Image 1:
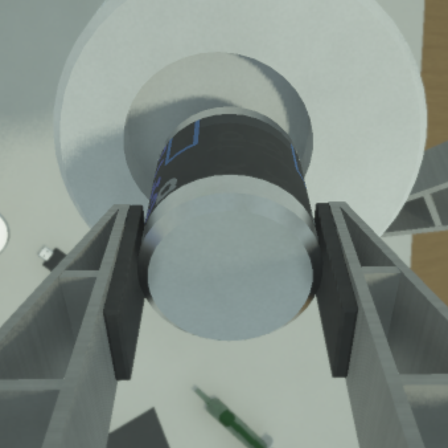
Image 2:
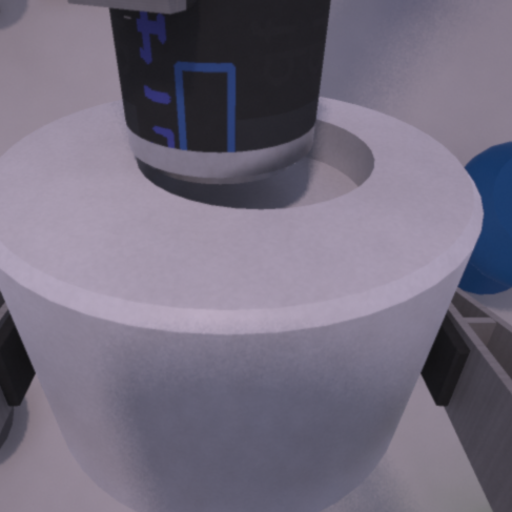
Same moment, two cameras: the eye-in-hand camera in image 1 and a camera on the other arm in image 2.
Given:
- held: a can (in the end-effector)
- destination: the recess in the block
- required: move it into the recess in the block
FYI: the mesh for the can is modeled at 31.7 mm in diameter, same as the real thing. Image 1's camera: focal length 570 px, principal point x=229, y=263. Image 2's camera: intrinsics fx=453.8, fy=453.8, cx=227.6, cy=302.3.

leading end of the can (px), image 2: x=221, y=148
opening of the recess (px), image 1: x=218, y=149
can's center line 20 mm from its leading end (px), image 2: x=219, y=16
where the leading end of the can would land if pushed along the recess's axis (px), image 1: x=228, y=171
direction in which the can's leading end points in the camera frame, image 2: [0.00, 0.75, 0.66]
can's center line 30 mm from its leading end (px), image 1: x=229, y=249
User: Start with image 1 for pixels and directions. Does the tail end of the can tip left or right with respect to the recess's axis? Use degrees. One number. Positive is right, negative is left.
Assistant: 0
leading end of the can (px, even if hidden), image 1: x=228, y=171
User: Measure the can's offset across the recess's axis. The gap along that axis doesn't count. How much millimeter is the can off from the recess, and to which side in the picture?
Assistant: 2 mm to the right
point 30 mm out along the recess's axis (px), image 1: x=216, y=223
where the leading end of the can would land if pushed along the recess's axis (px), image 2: x=221, y=149
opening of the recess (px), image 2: x=254, y=150
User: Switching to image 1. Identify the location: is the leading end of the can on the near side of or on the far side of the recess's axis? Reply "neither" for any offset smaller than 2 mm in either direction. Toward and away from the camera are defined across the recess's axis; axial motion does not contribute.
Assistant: far side
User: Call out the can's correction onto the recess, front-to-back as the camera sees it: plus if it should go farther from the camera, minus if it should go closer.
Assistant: -5 mm
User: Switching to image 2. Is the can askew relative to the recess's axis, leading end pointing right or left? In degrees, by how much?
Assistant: 0 degrees
